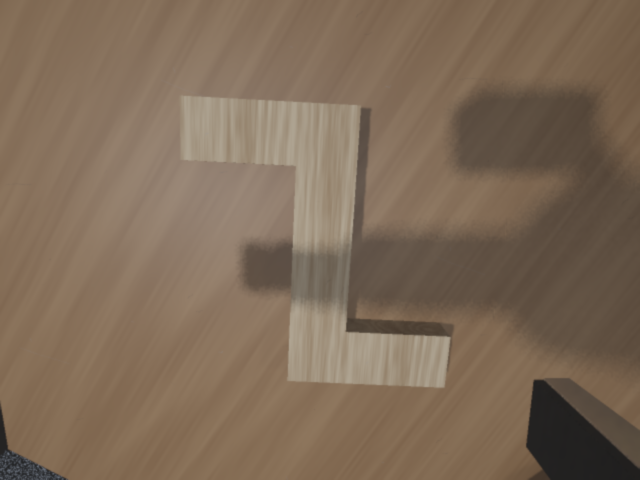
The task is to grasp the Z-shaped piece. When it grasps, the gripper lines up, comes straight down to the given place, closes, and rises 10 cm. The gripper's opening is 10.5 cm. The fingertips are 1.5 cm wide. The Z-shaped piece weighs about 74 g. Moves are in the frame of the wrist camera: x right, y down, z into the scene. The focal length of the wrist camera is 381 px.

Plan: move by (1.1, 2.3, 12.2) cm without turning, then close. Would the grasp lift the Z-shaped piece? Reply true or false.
false

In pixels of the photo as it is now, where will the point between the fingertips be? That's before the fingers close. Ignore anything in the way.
(321, 350)

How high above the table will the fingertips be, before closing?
1.2 cm
